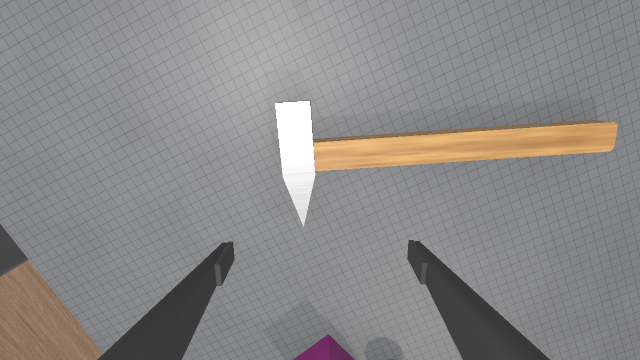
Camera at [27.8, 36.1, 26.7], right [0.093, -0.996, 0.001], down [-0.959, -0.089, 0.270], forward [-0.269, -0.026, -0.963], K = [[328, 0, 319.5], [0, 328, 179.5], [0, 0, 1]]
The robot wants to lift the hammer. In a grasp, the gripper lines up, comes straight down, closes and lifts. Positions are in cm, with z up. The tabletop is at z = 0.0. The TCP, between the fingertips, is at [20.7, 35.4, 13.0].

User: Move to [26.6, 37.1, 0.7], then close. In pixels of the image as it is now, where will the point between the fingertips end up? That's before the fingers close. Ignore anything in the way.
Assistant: [305, 102]

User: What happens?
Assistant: It's held firmly, and lifts cleanly.

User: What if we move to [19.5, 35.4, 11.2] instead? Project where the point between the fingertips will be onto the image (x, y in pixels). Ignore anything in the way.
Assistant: [319, 253]

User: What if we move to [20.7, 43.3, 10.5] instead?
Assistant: [171, 214]
